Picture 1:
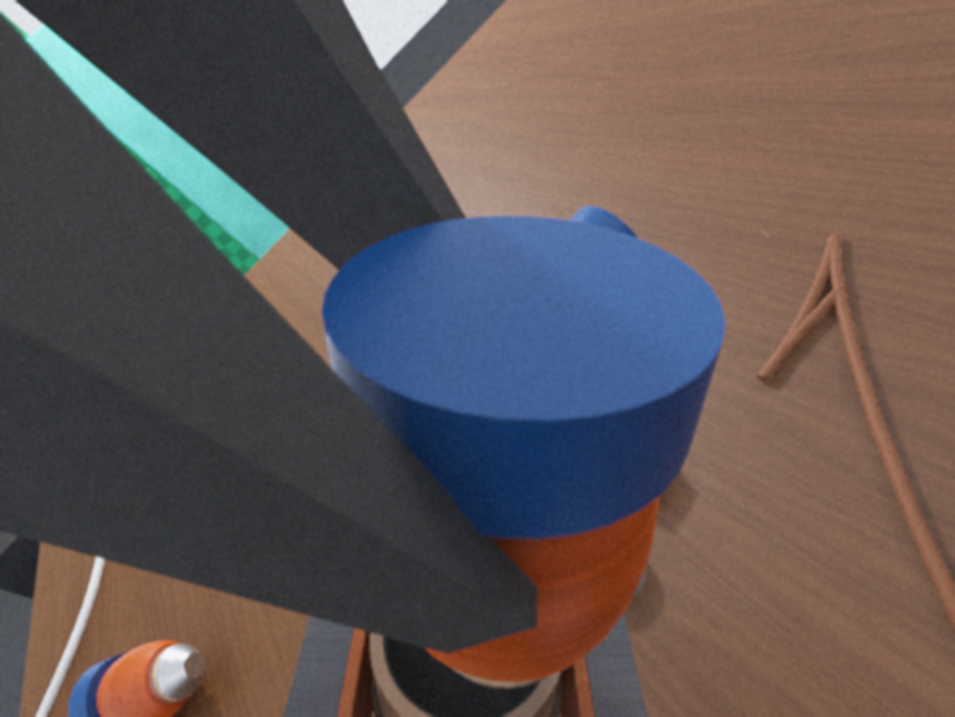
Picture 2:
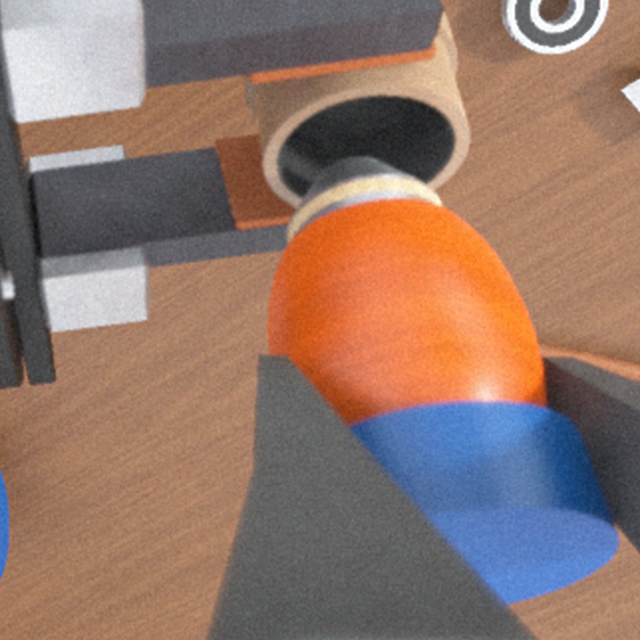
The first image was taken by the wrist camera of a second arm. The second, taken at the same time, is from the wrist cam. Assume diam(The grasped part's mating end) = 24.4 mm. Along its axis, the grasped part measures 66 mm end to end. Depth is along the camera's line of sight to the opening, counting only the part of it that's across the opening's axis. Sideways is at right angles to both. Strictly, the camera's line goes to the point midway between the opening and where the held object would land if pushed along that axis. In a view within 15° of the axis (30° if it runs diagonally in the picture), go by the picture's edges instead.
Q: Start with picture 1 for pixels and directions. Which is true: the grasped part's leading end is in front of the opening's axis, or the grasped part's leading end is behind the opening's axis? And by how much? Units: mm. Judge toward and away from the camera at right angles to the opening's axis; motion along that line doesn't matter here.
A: In front, 1.2 mm

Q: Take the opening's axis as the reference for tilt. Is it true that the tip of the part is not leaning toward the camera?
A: No

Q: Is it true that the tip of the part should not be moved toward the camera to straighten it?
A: Yes

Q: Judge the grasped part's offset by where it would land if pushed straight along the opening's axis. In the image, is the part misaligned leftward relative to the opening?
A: No
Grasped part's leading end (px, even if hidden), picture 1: (500, 639)
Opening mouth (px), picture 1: (467, 630)
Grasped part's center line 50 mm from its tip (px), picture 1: (513, 410)
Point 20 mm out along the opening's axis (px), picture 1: (468, 564)
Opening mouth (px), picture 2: (364, 155)
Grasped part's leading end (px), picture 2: (350, 179)
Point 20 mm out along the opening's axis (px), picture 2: (385, 254)
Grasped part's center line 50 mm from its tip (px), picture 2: (425, 454)
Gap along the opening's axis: 0.4 mm
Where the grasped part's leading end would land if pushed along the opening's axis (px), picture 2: (350, 177)
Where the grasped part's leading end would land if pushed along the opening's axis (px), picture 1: (500, 640)
